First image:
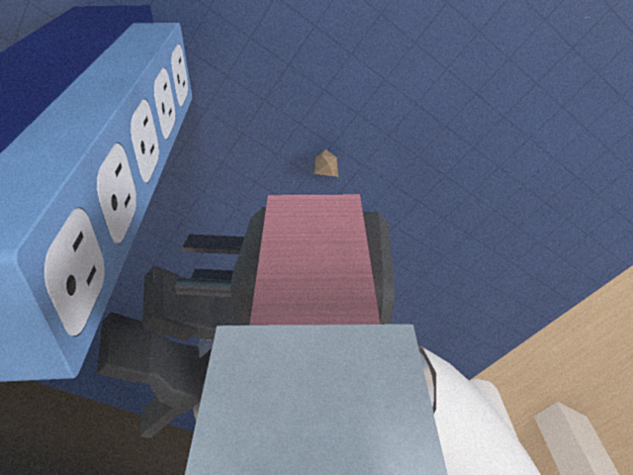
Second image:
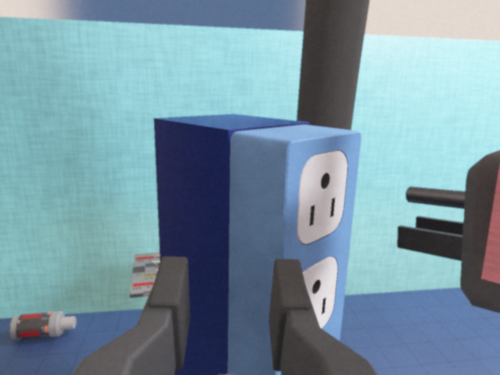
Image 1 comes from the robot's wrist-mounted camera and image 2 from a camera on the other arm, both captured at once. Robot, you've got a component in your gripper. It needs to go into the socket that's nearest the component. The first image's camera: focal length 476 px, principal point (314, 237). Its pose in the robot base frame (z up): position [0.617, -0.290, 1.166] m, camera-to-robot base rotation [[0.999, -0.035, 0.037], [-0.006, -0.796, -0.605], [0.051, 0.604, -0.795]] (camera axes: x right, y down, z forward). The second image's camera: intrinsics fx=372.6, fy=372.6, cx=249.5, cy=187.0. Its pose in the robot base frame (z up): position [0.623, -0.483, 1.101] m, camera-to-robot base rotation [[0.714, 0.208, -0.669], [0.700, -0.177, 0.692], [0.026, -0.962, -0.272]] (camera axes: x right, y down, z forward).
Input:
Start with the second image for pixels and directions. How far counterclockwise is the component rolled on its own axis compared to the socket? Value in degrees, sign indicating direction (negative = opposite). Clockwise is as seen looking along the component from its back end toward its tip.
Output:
-1
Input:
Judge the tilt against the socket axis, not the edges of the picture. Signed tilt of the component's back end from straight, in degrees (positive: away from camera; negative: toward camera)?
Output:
-3°
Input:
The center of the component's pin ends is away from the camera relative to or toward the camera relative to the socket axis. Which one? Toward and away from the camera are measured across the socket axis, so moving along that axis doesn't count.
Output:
toward
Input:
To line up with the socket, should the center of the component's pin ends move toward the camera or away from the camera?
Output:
away
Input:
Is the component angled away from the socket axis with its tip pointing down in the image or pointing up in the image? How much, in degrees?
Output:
6° down
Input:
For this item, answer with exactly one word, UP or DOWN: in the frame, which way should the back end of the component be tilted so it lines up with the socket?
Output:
DOWN
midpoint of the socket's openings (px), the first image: (78, 270)
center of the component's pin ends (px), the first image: (182, 272)
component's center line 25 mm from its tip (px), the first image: (272, 276)
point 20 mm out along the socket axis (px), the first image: (151, 267)
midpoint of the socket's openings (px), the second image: (323, 197)
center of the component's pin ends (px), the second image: (407, 214)
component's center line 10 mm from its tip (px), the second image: (444, 219)
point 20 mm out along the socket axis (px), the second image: (378, 211)
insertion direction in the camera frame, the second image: [-0.71, -0.21, 0.67]
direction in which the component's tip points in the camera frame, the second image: [-0.70, -0.09, 0.70]
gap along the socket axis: 29 mm
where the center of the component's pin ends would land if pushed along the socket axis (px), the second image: (323, 192)
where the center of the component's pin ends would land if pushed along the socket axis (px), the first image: (77, 276)
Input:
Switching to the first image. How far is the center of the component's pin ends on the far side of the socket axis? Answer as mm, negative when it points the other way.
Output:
-1
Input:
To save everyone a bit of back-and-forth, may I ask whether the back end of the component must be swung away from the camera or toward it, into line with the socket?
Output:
Away
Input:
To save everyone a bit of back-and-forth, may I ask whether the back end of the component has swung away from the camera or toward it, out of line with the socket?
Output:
Toward
